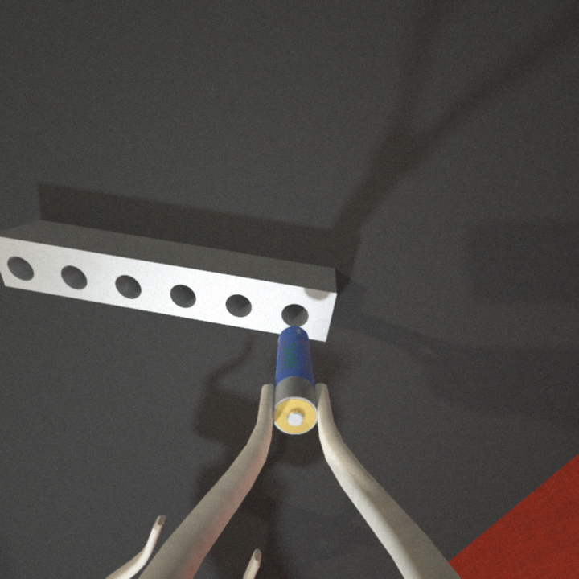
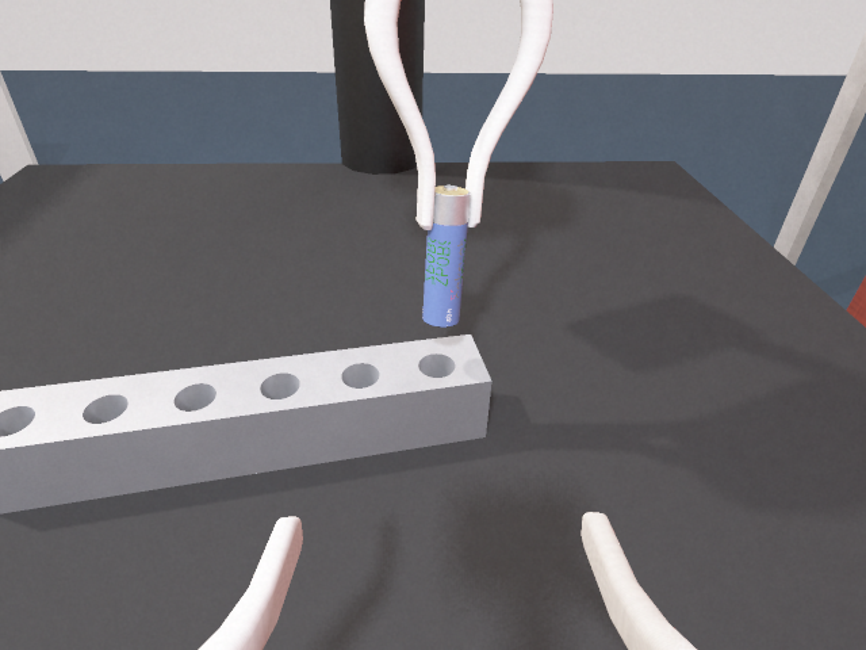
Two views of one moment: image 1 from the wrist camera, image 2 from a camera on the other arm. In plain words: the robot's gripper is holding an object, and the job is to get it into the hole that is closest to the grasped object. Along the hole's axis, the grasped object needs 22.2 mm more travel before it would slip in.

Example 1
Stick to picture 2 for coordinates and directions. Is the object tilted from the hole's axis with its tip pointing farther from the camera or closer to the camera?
closer
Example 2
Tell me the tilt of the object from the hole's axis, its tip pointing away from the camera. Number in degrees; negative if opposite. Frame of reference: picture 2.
-10
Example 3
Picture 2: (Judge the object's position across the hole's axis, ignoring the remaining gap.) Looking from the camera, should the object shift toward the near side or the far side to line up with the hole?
Near side
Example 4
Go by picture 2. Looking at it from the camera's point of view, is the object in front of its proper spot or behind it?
behind
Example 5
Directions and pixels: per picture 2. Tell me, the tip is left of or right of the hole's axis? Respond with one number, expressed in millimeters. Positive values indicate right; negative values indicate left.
1.0
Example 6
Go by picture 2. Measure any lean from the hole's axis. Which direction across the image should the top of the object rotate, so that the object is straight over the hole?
Left
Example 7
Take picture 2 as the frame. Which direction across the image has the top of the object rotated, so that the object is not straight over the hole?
Right
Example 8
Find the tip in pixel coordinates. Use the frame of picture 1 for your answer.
(293, 339)
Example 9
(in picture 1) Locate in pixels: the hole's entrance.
(294, 315)
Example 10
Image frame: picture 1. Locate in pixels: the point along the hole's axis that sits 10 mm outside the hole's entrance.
(293, 326)
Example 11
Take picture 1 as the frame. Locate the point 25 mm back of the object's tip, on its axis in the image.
(294, 370)
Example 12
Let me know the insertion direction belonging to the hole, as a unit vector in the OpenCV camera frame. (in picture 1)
[0.10, -0.43, 0.90]
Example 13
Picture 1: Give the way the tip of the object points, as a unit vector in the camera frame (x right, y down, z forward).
[0.00, -0.29, 0.96]
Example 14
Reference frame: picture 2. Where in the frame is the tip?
(440, 319)
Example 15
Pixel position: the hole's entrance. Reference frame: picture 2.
(436, 365)
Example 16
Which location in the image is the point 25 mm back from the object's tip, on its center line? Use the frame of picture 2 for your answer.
(445, 258)
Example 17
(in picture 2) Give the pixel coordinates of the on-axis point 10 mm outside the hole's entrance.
(437, 346)
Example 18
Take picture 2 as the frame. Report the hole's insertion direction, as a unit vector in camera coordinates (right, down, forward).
[-0.02, 0.81, 0.59]
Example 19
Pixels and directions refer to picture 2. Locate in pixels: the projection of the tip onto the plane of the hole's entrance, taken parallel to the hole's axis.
(439, 363)
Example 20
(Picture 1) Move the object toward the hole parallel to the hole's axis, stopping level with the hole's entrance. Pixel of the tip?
(297, 314)
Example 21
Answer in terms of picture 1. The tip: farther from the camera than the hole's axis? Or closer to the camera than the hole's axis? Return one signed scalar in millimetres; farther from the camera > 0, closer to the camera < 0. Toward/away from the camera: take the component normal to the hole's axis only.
-1.2
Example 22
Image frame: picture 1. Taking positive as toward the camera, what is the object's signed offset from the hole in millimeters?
+1.2 mm
